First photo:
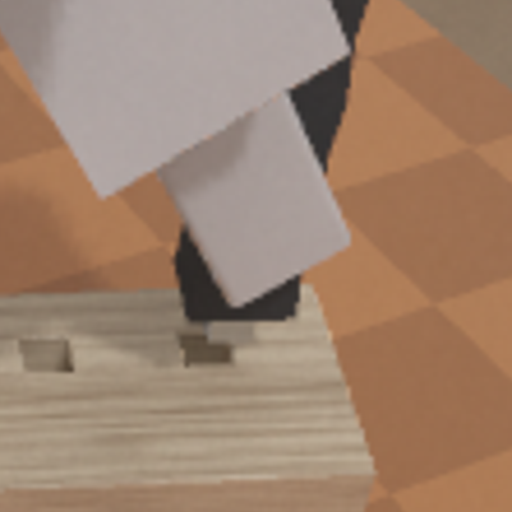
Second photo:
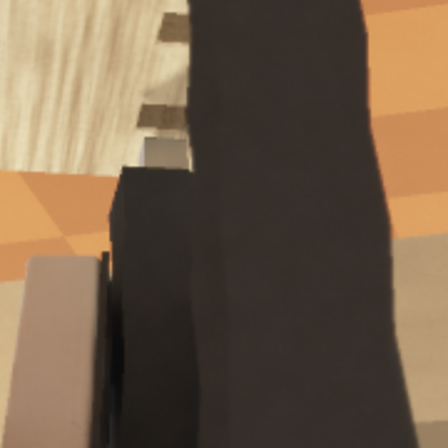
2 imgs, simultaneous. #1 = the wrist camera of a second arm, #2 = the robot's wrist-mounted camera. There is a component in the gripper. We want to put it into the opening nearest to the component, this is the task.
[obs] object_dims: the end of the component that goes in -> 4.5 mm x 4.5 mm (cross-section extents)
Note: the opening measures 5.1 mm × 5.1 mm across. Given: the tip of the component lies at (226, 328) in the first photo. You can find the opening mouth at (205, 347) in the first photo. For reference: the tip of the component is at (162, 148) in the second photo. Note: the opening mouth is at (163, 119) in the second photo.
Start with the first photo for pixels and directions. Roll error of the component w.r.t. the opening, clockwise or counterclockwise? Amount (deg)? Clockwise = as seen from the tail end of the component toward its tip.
1.2 degrees clockwise

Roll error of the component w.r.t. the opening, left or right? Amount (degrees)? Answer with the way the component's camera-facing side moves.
1.2 degrees left

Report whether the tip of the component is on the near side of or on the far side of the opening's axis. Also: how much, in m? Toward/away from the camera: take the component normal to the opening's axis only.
0.0006 m to the far side

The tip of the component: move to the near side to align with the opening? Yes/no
yes

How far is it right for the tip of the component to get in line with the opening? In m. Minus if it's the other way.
-0.0017

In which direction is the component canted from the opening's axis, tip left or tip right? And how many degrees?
0.3 degrees right
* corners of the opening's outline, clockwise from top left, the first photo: (177, 331), (225, 329), (234, 363), (185, 365)
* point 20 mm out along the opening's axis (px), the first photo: (236, 185)
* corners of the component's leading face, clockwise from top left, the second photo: (143, 136), (188, 139), (180, 160), (137, 157)
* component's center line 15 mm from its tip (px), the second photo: (164, 291)
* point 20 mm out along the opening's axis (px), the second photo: (166, 312)
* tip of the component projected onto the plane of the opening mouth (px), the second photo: (162, 127)
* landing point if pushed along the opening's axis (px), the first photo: (222, 346)

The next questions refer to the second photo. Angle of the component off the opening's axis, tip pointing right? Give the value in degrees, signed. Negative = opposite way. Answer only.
-0.1
